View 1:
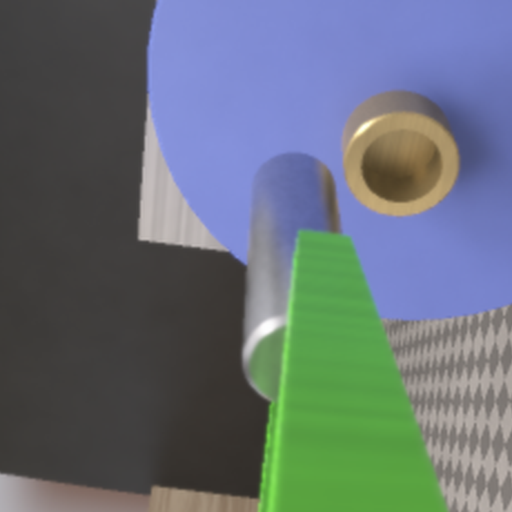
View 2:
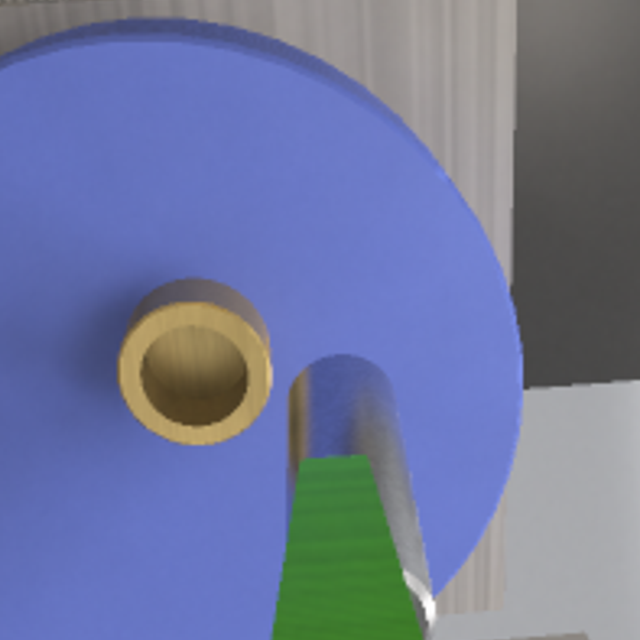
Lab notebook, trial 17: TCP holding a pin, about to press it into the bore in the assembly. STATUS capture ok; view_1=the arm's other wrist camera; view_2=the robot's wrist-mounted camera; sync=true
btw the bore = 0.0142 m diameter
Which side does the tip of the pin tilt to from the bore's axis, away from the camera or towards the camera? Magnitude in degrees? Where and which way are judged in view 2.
Towards, 3°
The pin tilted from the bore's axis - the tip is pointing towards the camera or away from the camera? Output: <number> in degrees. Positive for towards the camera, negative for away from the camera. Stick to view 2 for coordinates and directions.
3
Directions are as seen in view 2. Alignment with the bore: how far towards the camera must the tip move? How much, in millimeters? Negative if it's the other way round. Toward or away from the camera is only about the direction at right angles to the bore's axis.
-1.6
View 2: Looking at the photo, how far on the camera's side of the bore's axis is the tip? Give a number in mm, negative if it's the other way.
1.6
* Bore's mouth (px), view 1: [402, 166]
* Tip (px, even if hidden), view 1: [293, 189]
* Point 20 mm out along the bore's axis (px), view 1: [413, 224]
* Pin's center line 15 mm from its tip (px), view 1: [295, 234]
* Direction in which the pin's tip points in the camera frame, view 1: [-0.06, -0.55, 0.83]
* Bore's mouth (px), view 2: [194, 377]
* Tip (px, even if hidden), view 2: [341, 402]
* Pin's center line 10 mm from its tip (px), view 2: [344, 440]
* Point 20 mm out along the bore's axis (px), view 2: [187, 440]
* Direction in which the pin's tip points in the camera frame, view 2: [-0.06, -0.55, 0.83]
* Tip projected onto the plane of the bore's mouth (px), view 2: [334, 363]
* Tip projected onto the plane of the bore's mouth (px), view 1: [295, 153]
